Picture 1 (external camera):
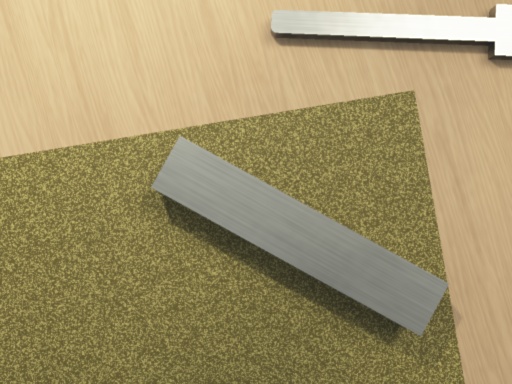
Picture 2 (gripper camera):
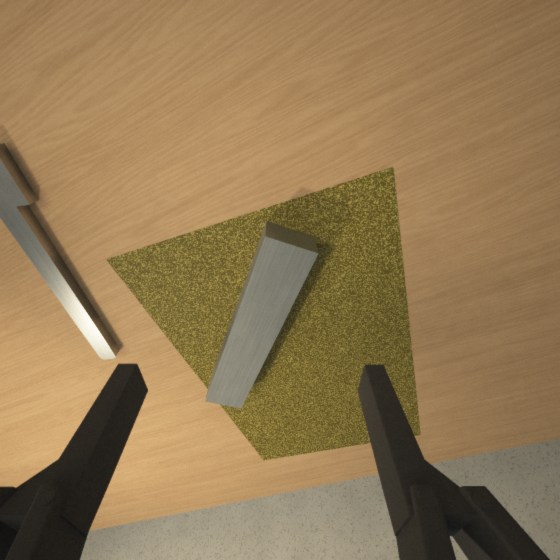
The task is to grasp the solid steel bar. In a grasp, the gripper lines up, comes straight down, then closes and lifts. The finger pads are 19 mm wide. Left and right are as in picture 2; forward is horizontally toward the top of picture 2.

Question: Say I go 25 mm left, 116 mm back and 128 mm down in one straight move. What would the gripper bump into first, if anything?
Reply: Nothing
